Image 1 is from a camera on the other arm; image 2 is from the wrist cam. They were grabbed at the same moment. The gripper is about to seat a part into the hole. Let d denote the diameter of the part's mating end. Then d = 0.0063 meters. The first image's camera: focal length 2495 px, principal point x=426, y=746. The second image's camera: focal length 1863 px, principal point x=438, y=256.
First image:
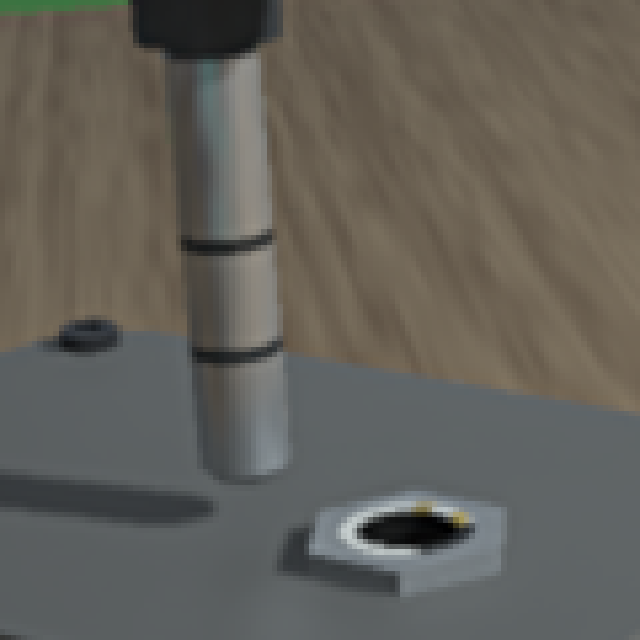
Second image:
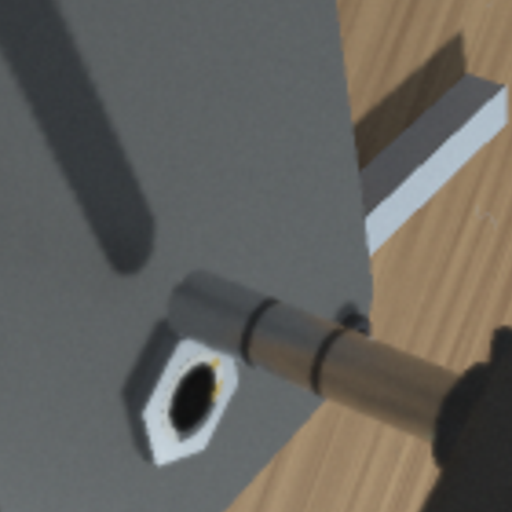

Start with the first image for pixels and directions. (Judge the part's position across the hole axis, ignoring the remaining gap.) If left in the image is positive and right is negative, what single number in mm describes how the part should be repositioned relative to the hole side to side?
-10.7 mm
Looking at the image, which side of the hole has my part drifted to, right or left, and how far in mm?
Left, 10.7 mm
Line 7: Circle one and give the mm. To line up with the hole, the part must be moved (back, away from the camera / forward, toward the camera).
Forward, toward the camera, 8.2 mm
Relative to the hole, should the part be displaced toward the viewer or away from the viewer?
Toward the viewer
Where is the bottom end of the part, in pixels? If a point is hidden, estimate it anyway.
x=246, y=473
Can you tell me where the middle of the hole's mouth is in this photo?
x=407, y=529
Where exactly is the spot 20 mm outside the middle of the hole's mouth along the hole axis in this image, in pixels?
x=391, y=238
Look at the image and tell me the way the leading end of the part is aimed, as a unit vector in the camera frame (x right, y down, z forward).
[0.05, 0.89, 0.45]
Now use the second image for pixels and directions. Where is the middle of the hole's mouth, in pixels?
x=192, y=397
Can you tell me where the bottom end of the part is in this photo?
x=183, y=298
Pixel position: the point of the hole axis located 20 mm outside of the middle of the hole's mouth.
x=364, y=474
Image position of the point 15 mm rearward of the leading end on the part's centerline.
x=317, y=355
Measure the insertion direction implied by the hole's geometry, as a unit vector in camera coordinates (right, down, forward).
[-0.84, -0.31, 0.45]
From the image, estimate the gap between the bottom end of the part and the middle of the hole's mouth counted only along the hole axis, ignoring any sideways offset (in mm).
1.7 mm
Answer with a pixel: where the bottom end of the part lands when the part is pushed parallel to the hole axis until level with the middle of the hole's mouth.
x=168, y=292
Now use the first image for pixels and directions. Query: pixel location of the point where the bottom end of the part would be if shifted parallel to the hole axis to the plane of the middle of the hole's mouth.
x=248, y=496
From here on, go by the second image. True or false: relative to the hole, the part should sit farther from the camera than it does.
True
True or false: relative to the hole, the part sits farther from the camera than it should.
False
